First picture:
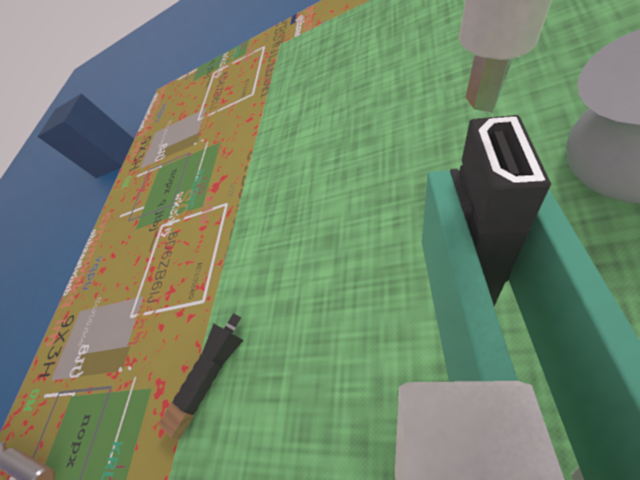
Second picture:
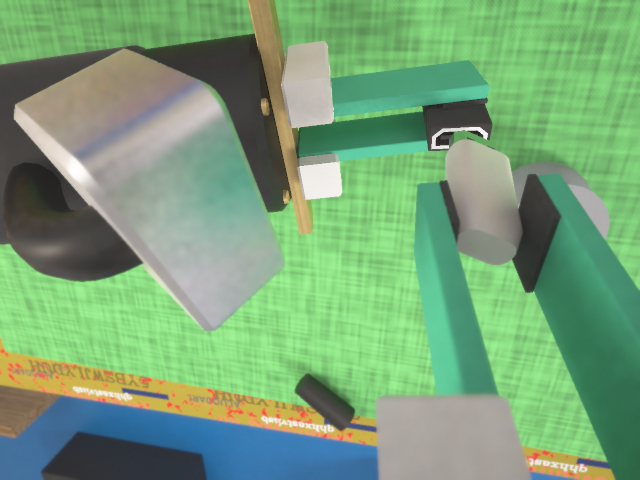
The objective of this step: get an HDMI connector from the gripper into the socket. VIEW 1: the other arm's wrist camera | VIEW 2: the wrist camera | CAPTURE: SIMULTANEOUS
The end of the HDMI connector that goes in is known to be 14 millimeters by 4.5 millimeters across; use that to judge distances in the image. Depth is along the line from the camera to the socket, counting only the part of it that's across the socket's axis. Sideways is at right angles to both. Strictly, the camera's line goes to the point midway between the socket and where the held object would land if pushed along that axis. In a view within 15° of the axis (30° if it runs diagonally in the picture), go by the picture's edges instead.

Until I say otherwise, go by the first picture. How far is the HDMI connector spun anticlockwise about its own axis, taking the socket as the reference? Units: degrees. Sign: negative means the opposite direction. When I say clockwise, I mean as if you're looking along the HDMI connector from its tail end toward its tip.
-25

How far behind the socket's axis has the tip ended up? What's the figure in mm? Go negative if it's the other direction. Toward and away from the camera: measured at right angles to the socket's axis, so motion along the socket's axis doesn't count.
0

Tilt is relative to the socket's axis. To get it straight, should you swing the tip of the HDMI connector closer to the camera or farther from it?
closer

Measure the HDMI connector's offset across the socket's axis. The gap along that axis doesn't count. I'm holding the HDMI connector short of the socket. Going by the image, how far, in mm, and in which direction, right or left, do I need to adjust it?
5 mm, right
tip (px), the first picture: (488, 81)
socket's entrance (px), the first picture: (507, 147)
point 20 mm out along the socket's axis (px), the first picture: (545, 27)
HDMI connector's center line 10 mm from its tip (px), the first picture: (505, 16)
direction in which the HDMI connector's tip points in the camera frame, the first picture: [0.13, 0.52, 0.84]
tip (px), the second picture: (475, 142)
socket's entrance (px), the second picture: (459, 138)
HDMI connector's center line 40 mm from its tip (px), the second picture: (483, 238)
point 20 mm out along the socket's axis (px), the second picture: (468, 174)
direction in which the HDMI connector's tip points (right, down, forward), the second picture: [0.23, -0.68, 0.69]
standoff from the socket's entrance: 11 mm
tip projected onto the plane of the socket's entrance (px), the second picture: (469, 123)
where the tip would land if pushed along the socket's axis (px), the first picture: (474, 141)
